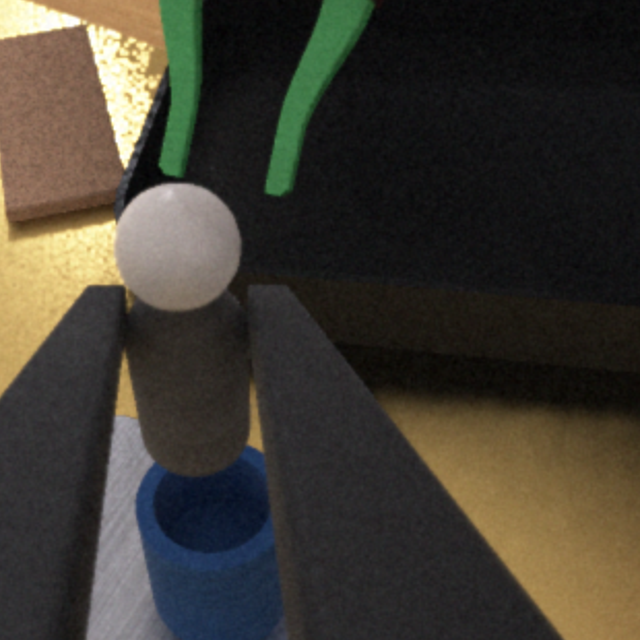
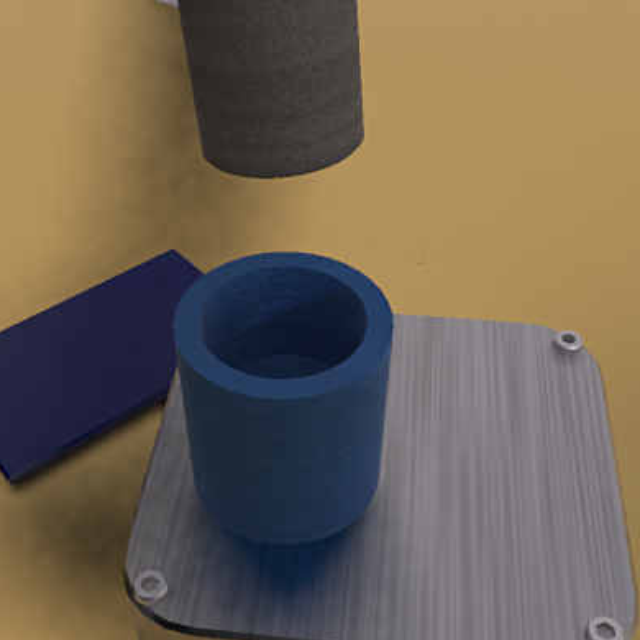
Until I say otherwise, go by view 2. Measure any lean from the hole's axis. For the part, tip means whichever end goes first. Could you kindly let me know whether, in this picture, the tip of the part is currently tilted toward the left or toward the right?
The tip is tilted toward the right.
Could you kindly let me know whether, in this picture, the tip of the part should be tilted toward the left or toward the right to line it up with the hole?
The tip should be tilted toward the left.
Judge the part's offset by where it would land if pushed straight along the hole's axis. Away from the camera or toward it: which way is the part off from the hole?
away
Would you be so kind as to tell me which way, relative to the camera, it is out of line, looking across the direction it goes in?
Away from the camera
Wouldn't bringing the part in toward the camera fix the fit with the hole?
Yes
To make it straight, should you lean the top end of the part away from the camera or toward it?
toward
